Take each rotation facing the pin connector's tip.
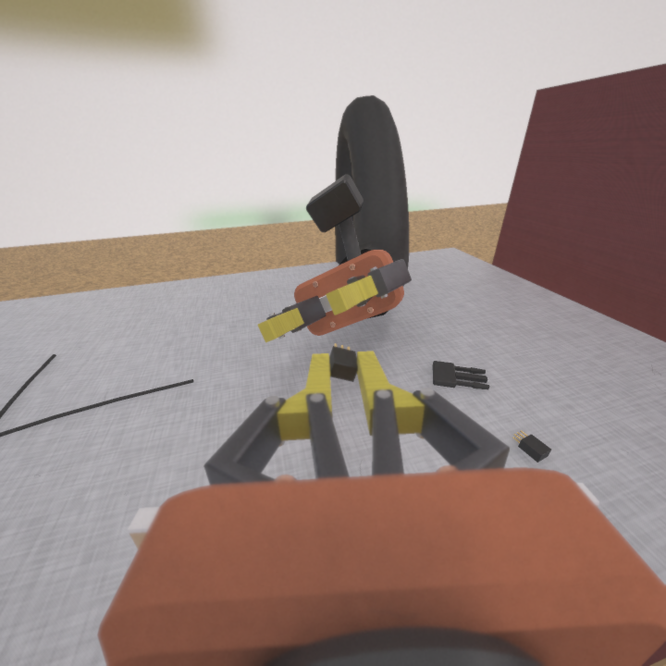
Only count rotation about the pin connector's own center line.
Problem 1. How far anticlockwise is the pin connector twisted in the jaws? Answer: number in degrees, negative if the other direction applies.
18
